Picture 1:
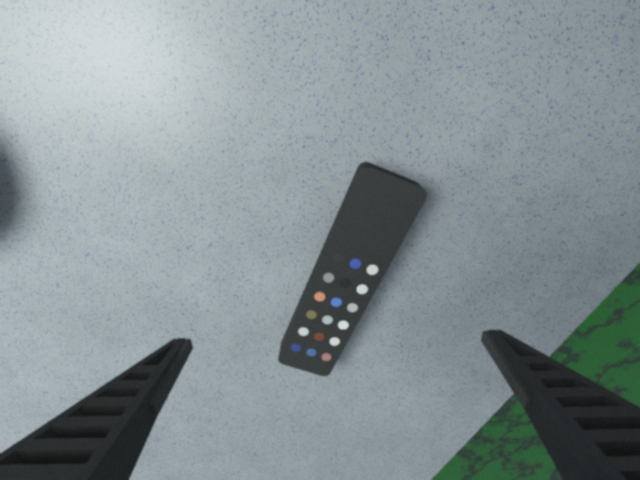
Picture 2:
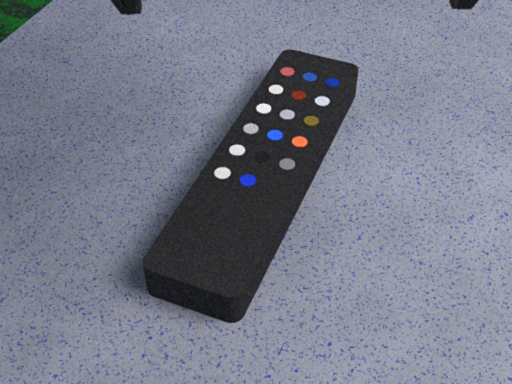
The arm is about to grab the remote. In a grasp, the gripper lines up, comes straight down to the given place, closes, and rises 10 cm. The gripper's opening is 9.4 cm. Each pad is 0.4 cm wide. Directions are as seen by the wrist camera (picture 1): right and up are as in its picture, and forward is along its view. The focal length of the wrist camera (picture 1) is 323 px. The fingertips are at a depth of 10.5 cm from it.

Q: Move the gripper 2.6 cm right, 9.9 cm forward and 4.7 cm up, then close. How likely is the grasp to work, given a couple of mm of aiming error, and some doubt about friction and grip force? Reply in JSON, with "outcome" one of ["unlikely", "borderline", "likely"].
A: {"outcome": "likely"}
